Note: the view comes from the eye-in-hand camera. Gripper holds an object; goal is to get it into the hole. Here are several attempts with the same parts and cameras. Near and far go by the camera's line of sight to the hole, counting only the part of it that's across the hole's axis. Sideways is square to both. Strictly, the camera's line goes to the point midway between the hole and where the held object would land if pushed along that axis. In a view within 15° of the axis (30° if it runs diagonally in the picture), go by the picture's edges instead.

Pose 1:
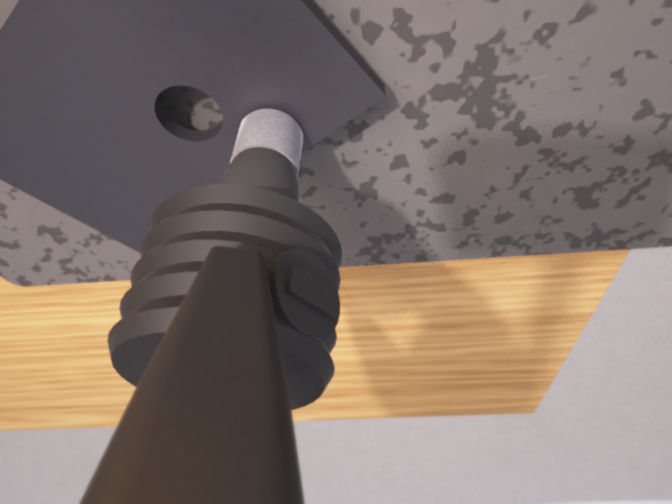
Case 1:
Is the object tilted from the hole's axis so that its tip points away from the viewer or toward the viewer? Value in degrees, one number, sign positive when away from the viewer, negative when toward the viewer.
-2

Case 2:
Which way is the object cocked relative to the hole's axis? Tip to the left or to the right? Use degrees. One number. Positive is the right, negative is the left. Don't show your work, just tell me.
2

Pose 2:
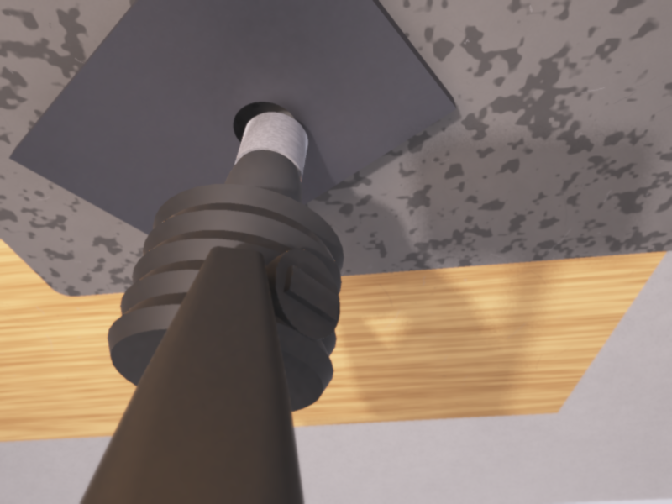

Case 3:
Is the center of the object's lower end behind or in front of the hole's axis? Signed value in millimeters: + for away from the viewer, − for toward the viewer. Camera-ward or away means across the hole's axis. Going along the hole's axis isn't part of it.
0.5

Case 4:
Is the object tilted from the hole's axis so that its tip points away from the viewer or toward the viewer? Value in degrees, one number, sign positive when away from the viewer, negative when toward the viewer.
-2

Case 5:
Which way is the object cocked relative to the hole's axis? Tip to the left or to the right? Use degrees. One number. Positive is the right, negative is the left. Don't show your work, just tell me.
5

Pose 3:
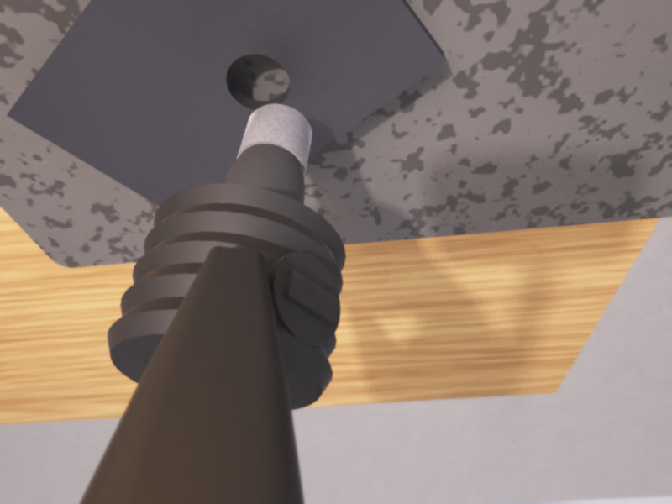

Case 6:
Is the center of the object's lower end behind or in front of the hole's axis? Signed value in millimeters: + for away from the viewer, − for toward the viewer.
3.8

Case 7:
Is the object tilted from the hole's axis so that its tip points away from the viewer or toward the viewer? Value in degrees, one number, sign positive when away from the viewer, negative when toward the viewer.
-5

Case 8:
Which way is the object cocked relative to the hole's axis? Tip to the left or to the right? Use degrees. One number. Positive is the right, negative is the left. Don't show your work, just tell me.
6

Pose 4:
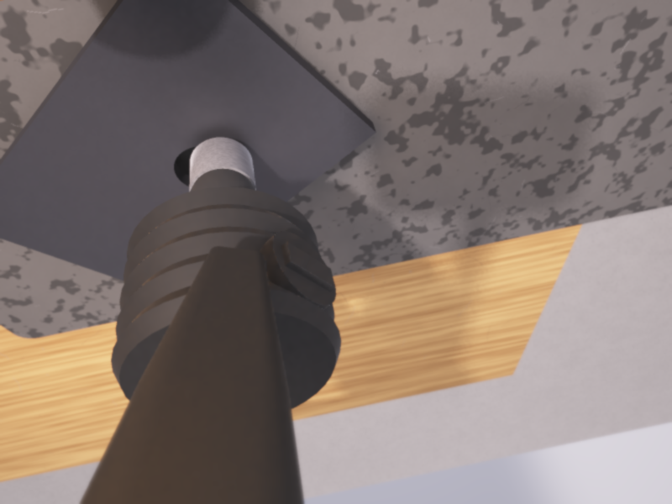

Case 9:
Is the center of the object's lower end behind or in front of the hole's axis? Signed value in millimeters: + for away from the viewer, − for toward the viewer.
-6.7

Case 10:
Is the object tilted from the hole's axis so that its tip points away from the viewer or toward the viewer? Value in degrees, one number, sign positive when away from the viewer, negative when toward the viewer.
8

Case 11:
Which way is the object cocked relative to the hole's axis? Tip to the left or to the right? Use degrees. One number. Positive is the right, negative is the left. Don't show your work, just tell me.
0

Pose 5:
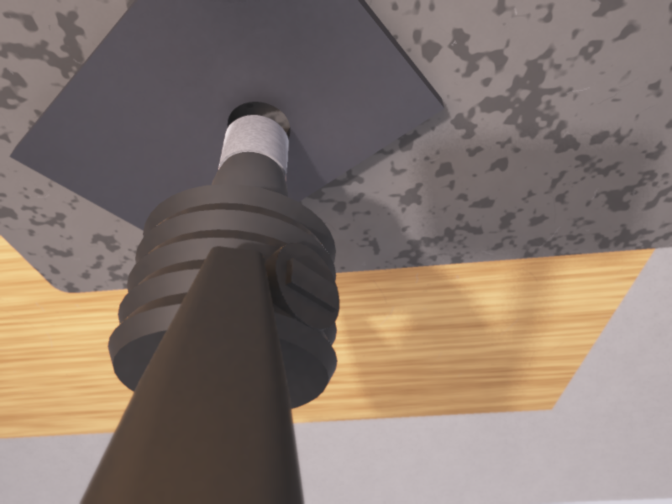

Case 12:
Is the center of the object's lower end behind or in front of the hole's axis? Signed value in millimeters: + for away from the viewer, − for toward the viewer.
0.0

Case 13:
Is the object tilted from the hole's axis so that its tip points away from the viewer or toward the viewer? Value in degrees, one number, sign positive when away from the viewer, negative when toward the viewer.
0

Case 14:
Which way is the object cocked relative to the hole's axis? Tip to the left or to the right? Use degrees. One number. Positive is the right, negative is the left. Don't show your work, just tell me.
0

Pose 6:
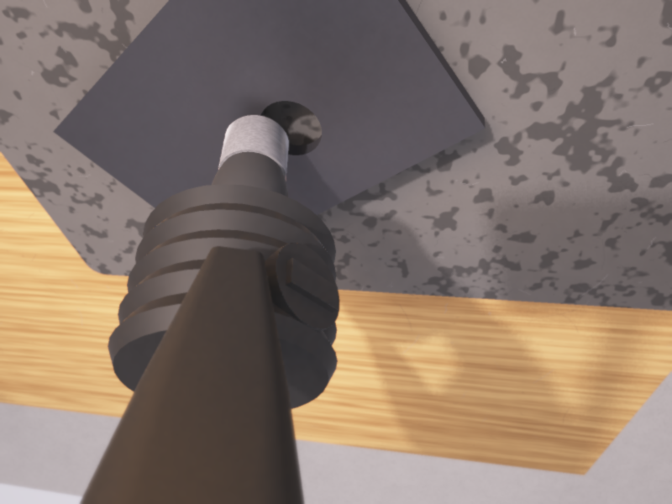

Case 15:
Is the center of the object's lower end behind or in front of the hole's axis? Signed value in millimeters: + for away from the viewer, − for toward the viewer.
6.1

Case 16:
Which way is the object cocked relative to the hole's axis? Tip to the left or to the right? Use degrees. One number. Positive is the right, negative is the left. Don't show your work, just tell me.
-10

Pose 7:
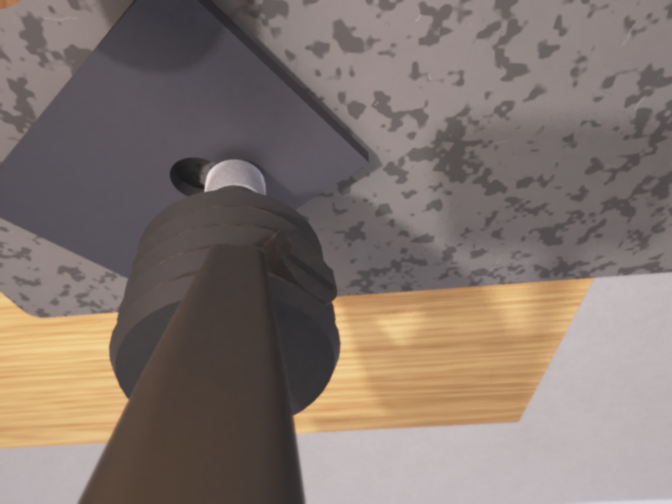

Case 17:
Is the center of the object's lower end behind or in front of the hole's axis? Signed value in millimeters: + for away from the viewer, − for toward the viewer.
-6.5

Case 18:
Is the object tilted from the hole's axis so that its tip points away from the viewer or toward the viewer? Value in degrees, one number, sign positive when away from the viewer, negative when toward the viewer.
16

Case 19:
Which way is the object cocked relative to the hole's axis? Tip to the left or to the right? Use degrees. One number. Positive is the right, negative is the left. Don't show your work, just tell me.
-3

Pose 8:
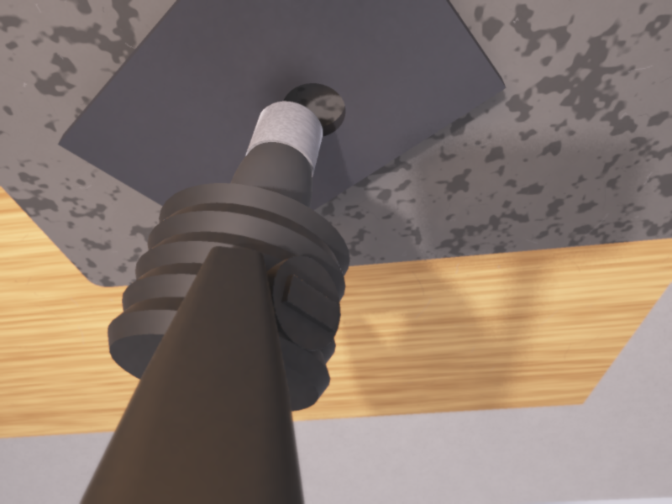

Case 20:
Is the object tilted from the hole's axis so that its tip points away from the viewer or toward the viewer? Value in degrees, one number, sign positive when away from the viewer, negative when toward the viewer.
-6

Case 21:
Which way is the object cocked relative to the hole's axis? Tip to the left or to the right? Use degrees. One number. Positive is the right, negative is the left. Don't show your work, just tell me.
9
